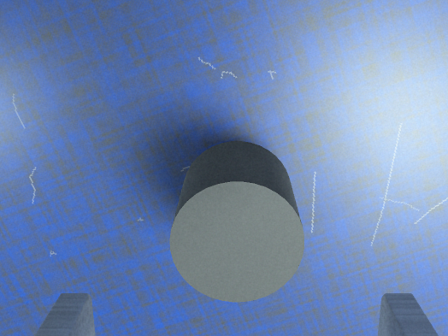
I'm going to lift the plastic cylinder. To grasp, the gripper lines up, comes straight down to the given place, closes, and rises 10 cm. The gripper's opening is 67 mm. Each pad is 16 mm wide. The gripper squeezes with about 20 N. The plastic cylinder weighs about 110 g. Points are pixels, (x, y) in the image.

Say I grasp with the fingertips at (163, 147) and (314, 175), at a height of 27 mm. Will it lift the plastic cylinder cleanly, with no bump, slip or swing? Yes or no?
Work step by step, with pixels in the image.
Way in: clear.
The fingers overlap it by 25 mm from their tips.
They meet a corner or a slope.
That's too steep for friction to hold.
Answer: No
